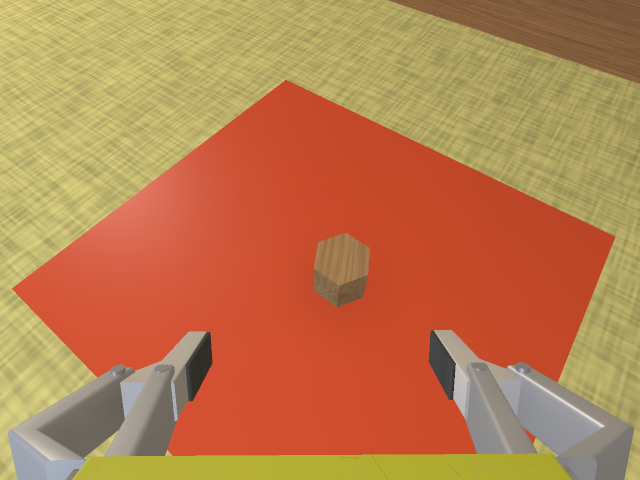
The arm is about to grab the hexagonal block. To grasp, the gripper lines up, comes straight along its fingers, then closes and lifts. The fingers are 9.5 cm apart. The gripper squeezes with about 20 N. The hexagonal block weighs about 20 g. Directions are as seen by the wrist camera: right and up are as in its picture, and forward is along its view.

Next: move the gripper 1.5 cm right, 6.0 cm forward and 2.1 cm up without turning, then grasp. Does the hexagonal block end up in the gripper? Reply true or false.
false

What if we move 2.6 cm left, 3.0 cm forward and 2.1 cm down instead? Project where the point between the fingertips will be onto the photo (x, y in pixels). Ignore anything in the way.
[269, 371]

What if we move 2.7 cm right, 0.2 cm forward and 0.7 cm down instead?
[381, 360]

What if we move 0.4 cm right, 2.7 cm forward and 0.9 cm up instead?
[328, 313]

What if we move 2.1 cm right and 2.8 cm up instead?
[368, 282]
